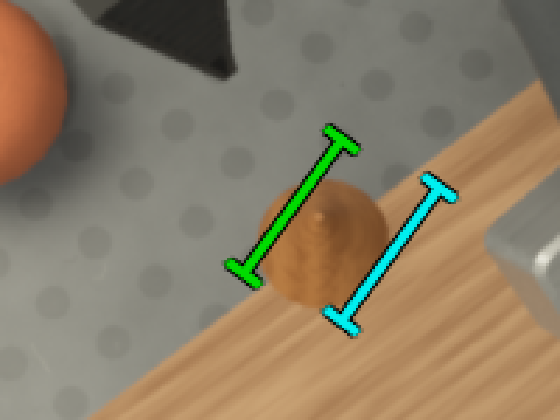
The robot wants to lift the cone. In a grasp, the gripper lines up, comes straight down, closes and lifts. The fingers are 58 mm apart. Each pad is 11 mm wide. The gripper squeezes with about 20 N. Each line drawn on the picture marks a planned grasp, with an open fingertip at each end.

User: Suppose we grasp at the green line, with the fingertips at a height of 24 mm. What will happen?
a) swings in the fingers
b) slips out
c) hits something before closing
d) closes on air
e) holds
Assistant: b
